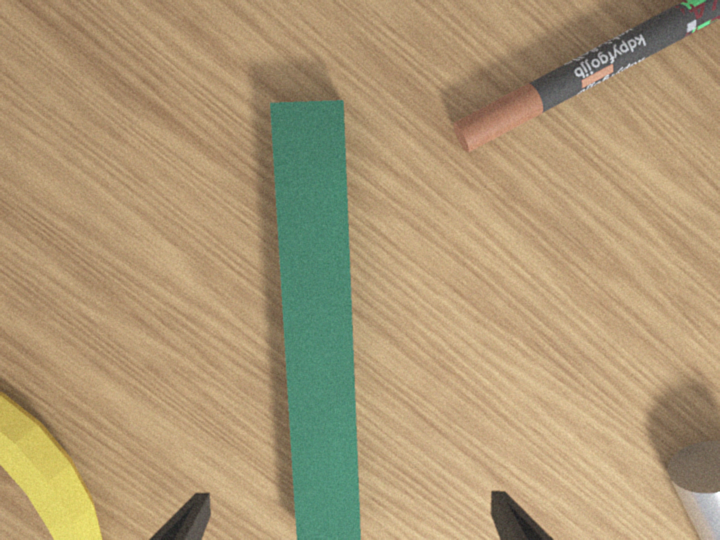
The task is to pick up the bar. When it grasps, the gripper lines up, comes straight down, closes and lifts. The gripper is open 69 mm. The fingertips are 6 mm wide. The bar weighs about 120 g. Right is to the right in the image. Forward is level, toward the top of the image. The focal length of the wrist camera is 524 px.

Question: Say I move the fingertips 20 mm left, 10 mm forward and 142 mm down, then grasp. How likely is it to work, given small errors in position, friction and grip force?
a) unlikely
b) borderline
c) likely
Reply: b
